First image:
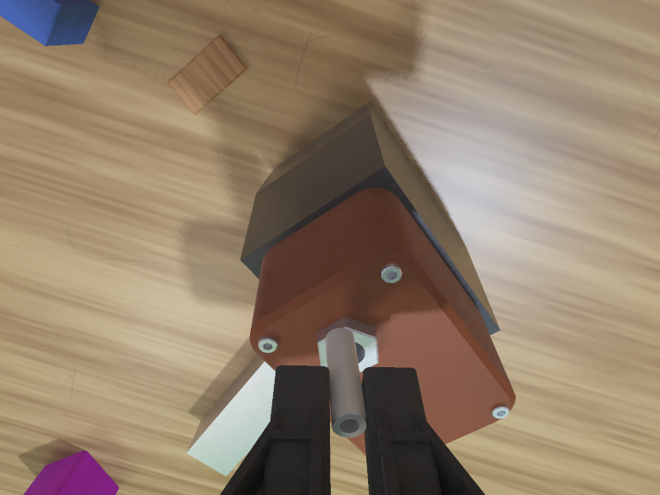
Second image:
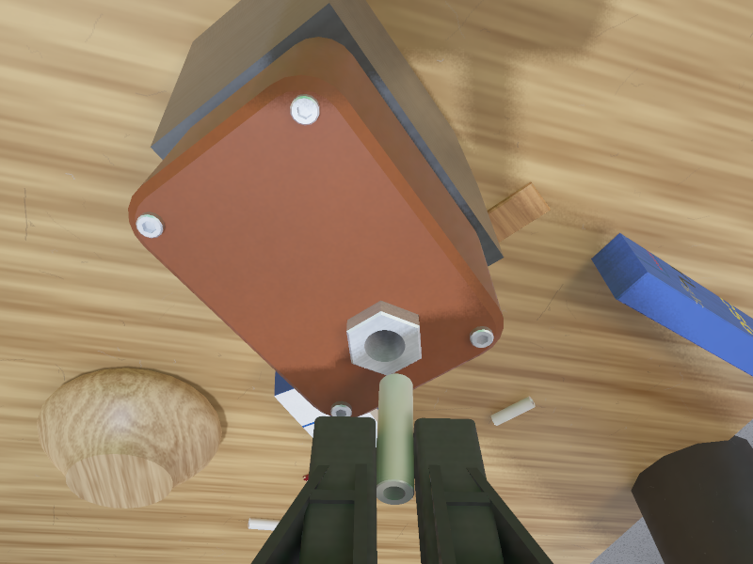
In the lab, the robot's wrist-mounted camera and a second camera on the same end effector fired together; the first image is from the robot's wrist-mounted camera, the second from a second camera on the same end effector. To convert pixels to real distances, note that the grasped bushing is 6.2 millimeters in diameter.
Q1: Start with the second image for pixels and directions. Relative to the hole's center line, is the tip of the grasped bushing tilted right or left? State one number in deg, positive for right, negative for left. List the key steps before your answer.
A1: Tip at [396, 385]
20 mm back along its center line: [394, 477]
If it were straight, that would be at [399, 474]
The difference has a component of 5.1 px left
At about 6.42 px/mm, that's 5.1 / 6.42 = 0.8 mm
Its rear end leans asin(0.8 / 20) = 2° that way, so its tip points right
Answer: 2
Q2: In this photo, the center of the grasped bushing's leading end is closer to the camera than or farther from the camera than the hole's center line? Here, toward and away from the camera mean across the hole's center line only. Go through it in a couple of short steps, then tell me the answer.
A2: The second image: tip at [396, 385], hole at [384, 346]
The first image: tip at [339, 339], hole at [348, 354]
Let g be the gap along the axis, d the offset away from the second image's camera, and s the offset to the right in the second image
s ≈ 1.9 mm
In the second image it looks 7.3 mm out along the axis: 0.63 g + 0.78 d - 0.01 s = 7.3
In the first image it looks -3.1 mm out along the axis: 0.69 g - 0.73 d - 0.03 s = -3.1
Solving: g = 3.0 mm, d = 7.0 mm
Answer: Farther
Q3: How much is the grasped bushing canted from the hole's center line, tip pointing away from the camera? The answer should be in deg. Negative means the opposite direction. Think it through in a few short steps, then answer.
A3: If it were straight, the grasped bushing would be seen about 43° from end-on
It's seen about 45° from end-on
Its rear end leans 45 - 43 = 2° farther from the camera, so its tip points closer to the camera
Answer: -2
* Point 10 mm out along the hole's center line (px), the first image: [350, 387]
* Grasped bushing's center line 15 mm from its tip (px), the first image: [345, 392]
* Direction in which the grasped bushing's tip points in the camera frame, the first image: [-0.06, -0.49, 0.87]
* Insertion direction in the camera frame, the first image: [-0.02, -0.52, 0.85]
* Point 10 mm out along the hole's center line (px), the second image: [385, 383]
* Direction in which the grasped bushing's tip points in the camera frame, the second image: [0.04, -0.57, 0.82]
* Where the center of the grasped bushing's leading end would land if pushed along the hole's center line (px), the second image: [395, 375]
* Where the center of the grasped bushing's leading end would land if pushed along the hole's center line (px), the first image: [339, 330]
